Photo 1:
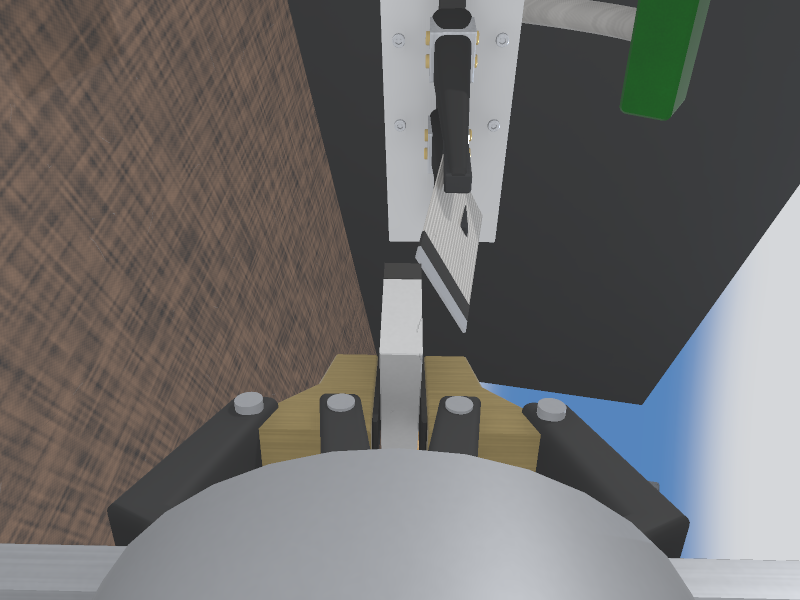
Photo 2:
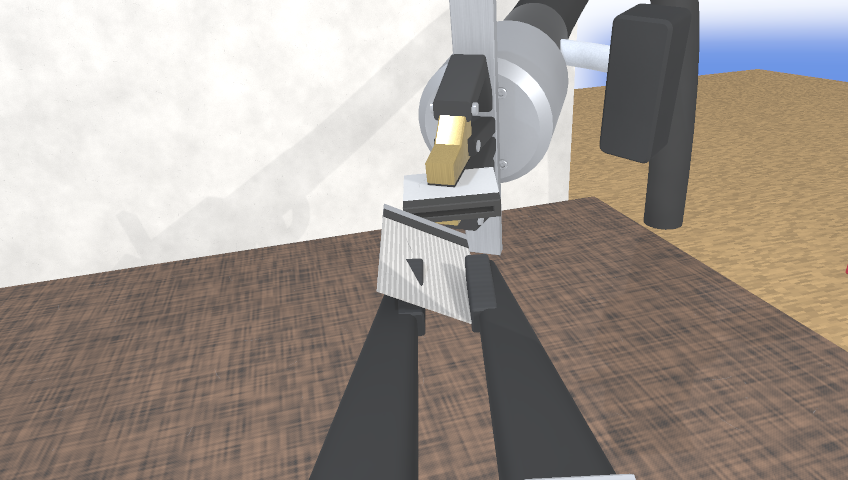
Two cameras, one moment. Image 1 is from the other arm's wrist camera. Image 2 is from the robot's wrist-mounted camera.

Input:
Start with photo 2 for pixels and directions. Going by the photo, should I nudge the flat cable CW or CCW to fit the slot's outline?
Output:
Nudge it 29° CCW.
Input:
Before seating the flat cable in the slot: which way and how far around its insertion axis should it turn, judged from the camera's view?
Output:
counterclockwise 29°
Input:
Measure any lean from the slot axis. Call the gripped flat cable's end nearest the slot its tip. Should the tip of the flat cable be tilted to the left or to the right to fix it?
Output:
The tip should be tilted to the right.
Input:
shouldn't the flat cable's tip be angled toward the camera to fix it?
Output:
yes
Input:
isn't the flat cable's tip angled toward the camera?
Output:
no
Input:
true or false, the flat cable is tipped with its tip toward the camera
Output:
false
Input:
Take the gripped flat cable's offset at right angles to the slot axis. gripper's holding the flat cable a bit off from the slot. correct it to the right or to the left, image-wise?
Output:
to the right
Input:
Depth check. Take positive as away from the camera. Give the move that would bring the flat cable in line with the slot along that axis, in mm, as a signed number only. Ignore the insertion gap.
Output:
+10
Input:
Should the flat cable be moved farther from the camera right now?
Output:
Yes
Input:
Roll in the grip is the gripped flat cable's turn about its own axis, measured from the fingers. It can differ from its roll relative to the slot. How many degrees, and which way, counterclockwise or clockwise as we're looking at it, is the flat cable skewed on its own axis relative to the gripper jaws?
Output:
27 degrees clockwise
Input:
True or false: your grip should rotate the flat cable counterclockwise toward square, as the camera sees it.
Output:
True
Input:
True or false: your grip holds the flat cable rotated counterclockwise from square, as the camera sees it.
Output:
False
